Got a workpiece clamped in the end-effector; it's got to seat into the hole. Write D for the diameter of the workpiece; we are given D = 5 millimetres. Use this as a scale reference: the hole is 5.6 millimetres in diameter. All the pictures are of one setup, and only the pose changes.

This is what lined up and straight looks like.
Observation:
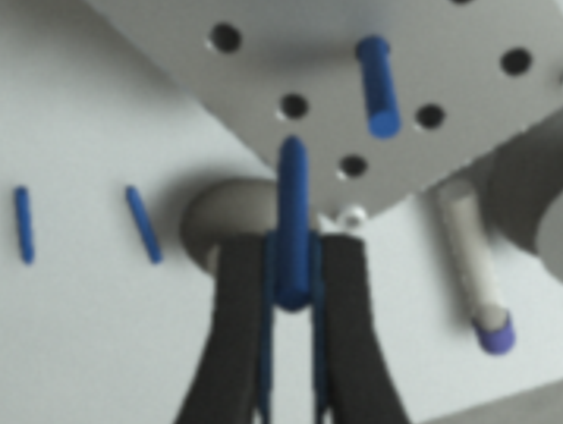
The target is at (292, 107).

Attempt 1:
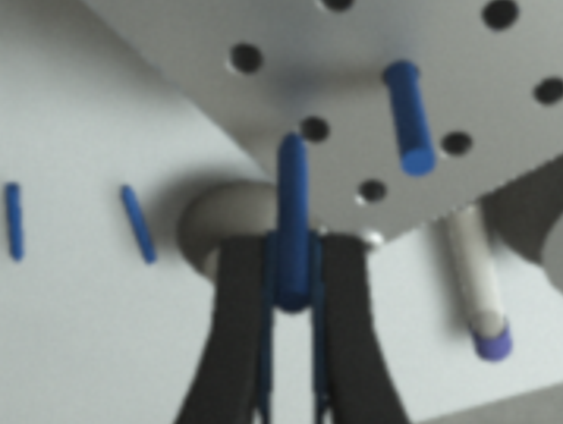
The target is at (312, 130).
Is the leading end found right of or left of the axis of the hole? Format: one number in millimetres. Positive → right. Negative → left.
-3.6
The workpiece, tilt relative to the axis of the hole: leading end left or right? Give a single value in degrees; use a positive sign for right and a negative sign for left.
0.0
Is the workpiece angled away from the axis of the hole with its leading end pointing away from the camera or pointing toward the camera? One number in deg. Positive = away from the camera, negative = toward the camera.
0.0
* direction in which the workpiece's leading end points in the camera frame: [-0.02, -0.67, 0.74]

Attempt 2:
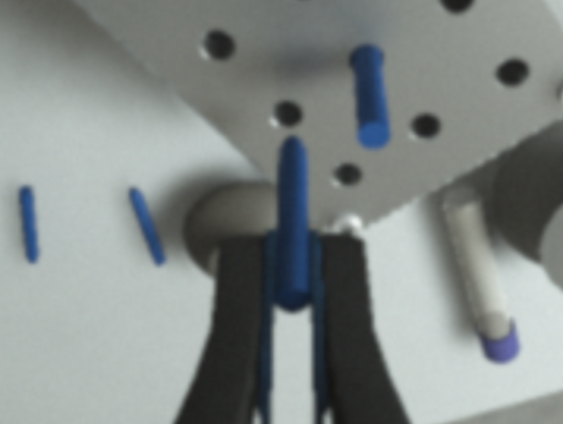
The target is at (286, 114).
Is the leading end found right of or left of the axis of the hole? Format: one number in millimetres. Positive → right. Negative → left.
+1.3
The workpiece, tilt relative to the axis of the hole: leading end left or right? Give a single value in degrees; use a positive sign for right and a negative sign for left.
-1.5
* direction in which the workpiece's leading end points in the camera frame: [-0.02, -0.65, 0.76]

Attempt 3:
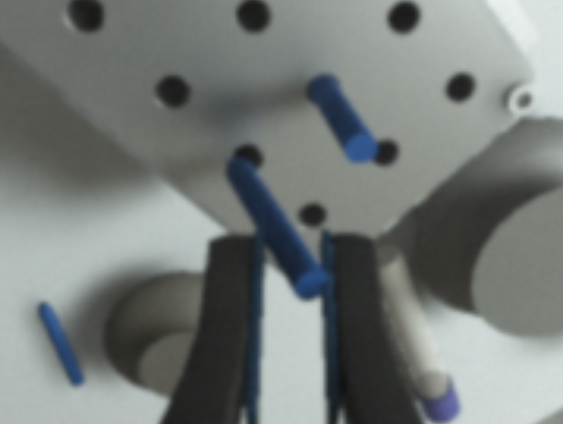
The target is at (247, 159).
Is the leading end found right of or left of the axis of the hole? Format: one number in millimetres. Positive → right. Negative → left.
-2.4
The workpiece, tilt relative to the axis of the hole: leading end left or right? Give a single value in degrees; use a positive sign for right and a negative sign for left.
-7.8
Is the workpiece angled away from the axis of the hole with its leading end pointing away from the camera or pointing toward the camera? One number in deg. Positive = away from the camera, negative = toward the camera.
-2.3
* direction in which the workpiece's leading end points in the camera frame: [-0.37, -0.49, 0.79]

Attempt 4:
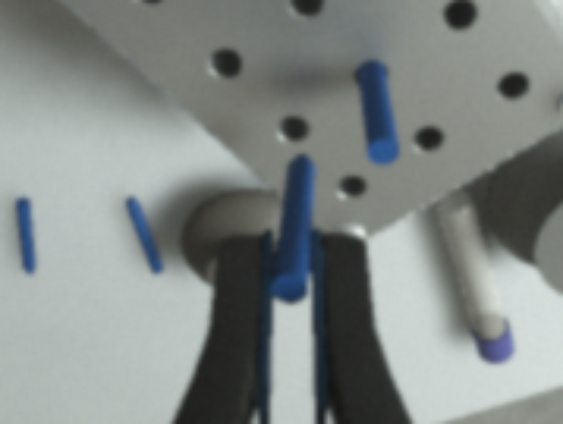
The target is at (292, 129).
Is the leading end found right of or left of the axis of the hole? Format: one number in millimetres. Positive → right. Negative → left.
+1.6
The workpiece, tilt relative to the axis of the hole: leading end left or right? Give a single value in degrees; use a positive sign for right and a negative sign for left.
+3.1
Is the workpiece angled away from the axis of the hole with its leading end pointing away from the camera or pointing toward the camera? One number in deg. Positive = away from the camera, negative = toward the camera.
+9.2
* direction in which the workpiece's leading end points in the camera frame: [0.03, -0.52, 0.85]

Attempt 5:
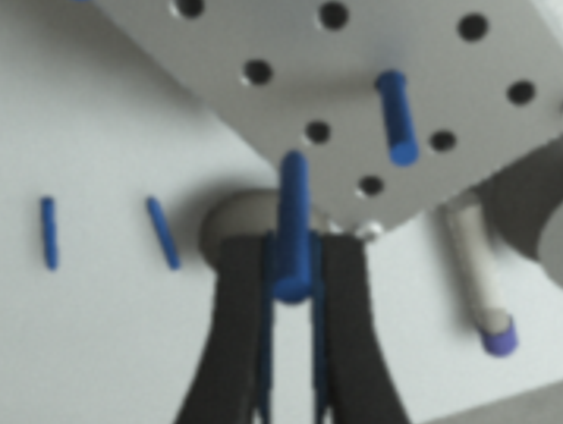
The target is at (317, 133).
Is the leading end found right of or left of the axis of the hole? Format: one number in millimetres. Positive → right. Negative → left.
-4.4
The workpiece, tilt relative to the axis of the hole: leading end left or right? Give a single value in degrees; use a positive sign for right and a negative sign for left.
+0.3
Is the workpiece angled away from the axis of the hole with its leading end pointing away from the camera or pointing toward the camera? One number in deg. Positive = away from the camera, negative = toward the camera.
+7.3
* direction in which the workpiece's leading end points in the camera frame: [-0.01, -0.55, 0.84]

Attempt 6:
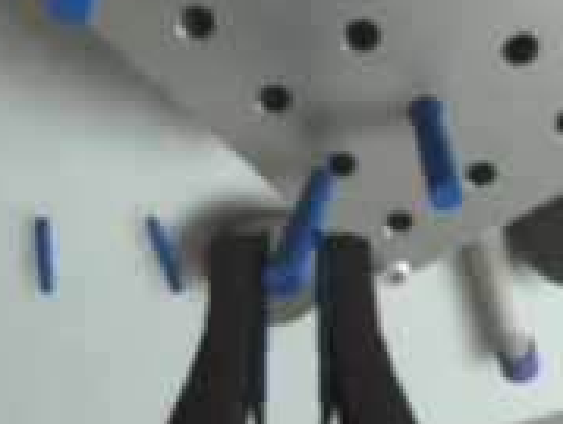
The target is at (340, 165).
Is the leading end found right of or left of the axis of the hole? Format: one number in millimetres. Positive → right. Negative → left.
-3.0
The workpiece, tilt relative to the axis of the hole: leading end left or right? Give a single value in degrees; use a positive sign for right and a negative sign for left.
+9.7
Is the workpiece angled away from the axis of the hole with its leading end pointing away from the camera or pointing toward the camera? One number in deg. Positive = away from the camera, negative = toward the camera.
+15.7
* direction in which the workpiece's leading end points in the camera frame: [0.17, -0.43, 0.89]

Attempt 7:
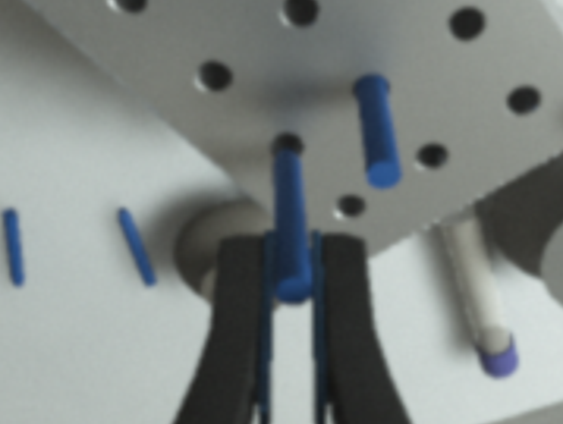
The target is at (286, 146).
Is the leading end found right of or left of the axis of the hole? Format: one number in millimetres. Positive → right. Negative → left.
0.0
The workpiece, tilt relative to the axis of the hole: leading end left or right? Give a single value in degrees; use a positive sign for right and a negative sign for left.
-2.0
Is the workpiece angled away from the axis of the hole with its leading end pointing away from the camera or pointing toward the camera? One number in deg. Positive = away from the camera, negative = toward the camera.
+7.1
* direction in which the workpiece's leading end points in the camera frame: [-0.06, -0.55, 0.83]
